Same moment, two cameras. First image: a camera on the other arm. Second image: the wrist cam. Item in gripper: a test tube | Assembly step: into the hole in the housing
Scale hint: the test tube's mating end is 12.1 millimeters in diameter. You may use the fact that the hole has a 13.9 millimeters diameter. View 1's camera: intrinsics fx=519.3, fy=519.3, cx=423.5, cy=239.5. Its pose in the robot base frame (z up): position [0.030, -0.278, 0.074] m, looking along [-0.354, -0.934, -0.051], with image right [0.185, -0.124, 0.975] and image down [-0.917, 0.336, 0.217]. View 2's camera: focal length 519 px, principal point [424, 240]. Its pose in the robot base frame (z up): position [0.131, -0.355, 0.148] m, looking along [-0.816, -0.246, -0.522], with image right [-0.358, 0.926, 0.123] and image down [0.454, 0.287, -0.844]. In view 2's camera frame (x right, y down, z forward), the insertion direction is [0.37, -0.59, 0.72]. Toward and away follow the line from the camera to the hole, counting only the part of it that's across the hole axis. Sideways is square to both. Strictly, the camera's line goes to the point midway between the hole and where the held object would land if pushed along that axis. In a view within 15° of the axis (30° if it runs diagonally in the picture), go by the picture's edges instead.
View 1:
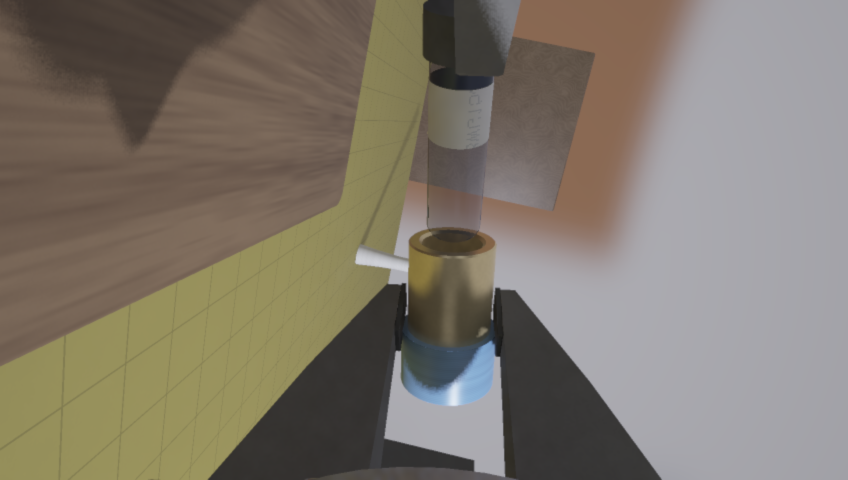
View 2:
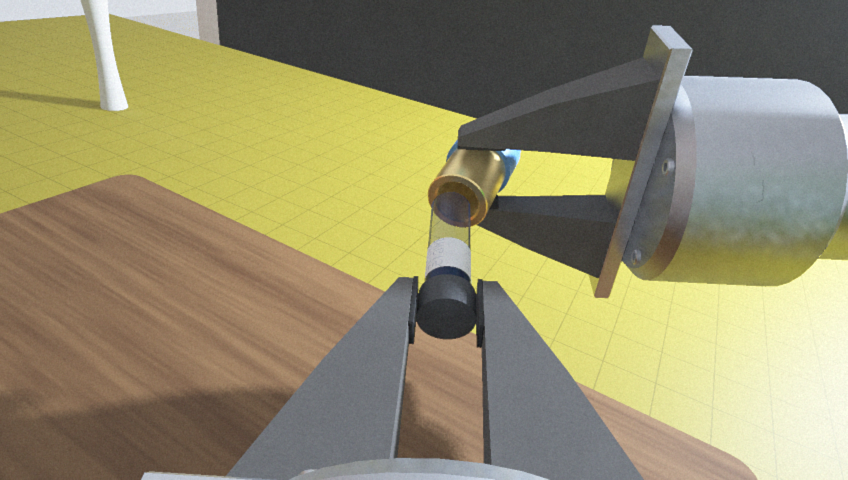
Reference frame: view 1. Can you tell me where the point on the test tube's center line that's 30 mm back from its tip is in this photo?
[460, 101]
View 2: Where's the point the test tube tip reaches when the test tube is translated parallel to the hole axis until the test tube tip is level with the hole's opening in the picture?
[453, 201]
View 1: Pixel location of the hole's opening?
[452, 240]
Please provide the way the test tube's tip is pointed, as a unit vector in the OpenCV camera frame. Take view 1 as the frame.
[-0.01, 0.79, 0.62]
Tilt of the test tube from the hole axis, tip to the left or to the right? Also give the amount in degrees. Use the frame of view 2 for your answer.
Left, 17 degrees
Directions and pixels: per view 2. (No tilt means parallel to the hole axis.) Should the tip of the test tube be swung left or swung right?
It should be swung right.
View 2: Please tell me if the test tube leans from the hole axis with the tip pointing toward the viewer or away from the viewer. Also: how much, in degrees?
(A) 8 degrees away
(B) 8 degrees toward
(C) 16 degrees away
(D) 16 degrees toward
A
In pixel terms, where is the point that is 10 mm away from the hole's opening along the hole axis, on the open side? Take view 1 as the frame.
[454, 197]
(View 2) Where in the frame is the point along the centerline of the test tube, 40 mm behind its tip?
[447, 298]
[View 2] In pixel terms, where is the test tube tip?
[450, 206]
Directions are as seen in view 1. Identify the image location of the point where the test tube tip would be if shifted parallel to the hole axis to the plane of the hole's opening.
[452, 239]
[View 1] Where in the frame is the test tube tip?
[453, 227]
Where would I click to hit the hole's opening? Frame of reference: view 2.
[456, 202]
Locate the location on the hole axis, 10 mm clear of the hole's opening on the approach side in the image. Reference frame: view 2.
[445, 220]
